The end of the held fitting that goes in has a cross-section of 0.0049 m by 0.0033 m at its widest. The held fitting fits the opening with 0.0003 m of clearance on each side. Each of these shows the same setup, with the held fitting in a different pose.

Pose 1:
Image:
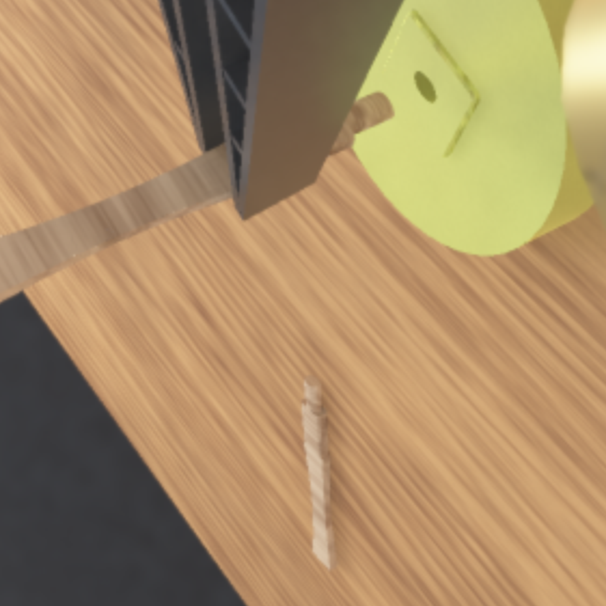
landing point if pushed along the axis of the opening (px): (425, 87)

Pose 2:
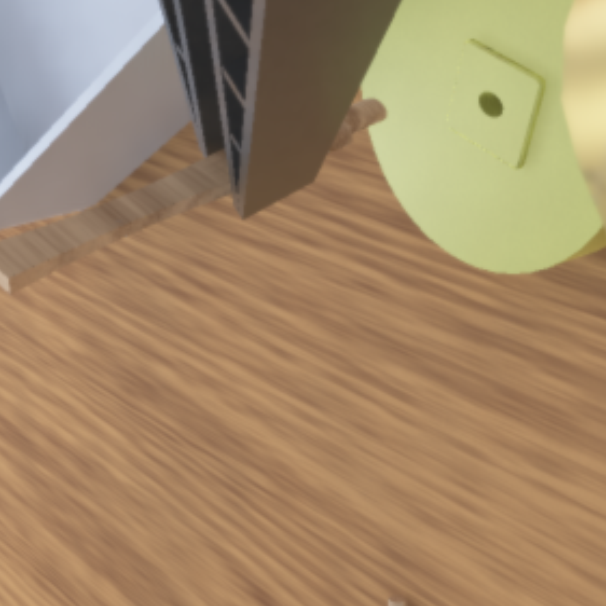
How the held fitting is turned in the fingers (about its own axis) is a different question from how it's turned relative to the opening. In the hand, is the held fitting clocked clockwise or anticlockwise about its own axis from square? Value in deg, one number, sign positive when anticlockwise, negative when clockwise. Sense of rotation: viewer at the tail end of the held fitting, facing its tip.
30
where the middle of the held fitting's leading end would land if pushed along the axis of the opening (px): (496, 82)

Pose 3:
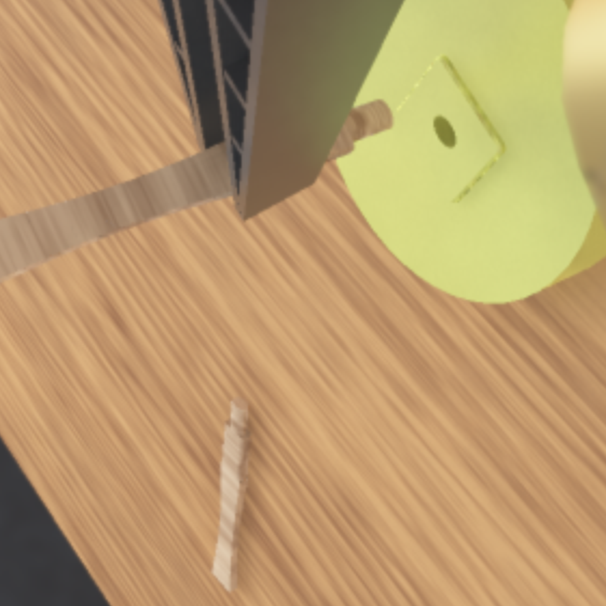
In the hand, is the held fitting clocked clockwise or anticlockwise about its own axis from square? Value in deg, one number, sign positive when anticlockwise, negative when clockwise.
-7
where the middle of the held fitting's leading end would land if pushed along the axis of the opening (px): (424, 100)

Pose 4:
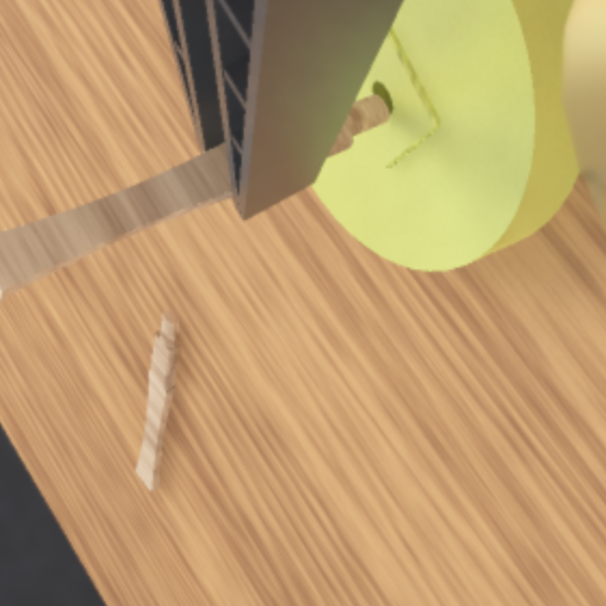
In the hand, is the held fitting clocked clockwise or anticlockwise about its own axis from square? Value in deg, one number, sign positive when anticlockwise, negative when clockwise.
0
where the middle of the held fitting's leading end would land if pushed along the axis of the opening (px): (386, 105)

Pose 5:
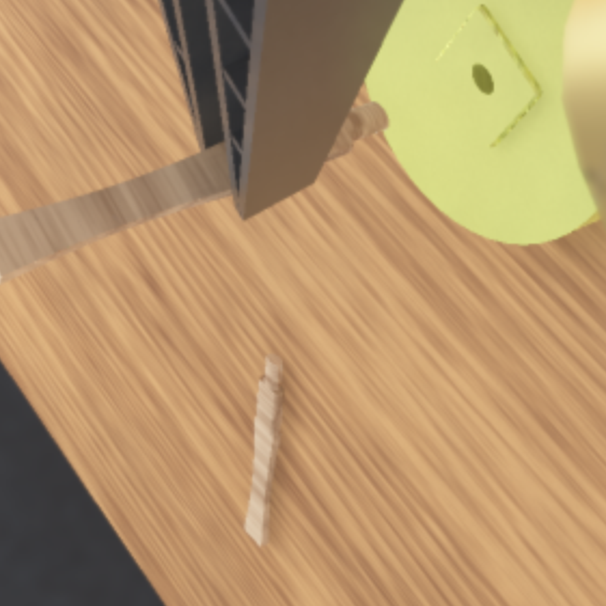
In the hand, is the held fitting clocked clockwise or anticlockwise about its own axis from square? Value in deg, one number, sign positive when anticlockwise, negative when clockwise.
0
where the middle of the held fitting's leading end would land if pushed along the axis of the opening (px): (482, 79)

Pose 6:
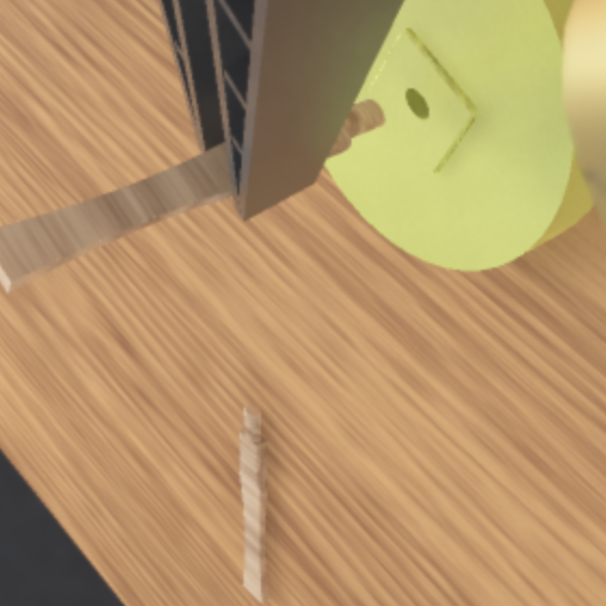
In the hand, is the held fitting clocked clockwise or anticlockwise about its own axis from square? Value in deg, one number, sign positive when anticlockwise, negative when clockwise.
4
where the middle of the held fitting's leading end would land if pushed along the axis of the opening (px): (406, 98)
